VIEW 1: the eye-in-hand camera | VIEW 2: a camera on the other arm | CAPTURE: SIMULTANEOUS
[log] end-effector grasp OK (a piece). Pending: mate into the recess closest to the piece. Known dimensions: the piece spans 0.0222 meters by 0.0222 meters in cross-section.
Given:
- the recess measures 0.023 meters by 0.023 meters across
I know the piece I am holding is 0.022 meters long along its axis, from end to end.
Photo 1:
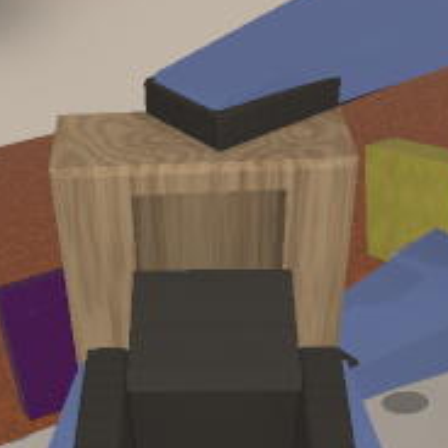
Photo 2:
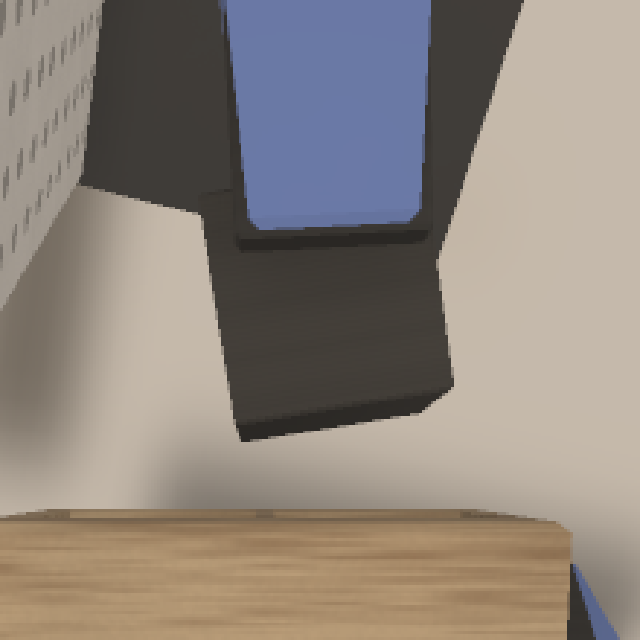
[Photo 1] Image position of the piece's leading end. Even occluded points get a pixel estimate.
(212, 324)
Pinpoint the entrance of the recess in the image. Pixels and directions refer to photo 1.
(210, 260)
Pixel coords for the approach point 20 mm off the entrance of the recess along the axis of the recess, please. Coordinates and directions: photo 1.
(218, 338)
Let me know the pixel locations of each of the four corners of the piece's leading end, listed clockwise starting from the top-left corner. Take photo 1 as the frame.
(133, 268), (291, 266), (281, 373), (143, 375)
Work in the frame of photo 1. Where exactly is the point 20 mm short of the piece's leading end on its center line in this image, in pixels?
(214, 428)
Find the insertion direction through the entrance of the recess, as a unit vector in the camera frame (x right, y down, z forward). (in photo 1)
[-0.05, -0.70, 0.72]
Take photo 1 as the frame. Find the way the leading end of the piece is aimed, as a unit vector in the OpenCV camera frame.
[-0.01, -0.80, 0.60]
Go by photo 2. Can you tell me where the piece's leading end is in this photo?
(337, 418)
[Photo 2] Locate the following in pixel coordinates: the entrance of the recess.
(377, 514)
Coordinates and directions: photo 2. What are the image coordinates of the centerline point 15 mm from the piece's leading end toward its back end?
(316, 279)
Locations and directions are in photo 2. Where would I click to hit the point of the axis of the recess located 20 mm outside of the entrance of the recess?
(380, 327)
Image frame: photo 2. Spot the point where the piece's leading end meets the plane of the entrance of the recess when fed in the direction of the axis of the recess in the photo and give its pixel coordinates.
(335, 513)
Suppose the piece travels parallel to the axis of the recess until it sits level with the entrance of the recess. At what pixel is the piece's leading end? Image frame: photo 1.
(208, 286)
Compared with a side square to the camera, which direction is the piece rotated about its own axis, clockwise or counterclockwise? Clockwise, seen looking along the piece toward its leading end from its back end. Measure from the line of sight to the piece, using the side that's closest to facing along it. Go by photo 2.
counterclockwise
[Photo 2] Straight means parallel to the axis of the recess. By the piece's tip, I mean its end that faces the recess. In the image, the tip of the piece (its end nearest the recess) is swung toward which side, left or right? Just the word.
right
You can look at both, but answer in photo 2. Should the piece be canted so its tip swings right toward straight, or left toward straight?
Left
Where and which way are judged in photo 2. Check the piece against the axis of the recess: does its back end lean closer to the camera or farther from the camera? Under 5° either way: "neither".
neither
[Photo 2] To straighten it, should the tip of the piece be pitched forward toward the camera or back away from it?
The tip should be pitched back away from the camera.
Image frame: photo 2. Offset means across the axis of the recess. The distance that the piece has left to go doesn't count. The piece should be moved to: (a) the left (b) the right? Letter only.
b
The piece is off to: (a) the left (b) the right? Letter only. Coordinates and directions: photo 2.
a
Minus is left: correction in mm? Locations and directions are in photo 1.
0.6 mm
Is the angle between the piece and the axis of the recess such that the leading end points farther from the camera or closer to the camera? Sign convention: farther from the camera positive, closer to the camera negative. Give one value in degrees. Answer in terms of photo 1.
-9
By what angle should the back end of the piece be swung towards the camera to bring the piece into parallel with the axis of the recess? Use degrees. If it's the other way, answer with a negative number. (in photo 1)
9
